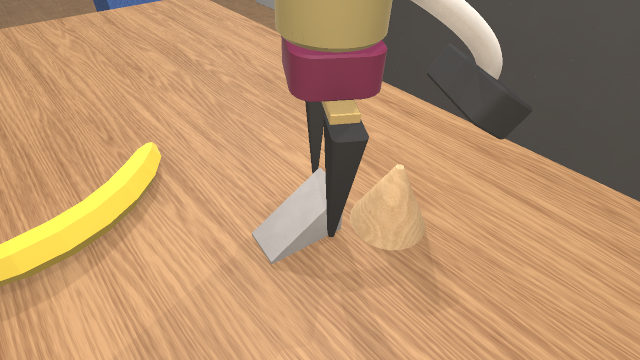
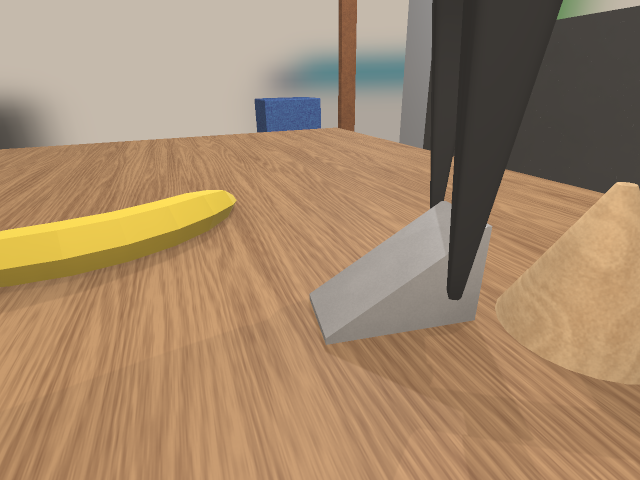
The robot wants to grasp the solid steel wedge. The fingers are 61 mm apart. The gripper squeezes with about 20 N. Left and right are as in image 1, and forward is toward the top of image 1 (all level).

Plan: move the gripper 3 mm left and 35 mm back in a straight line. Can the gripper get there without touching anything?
No
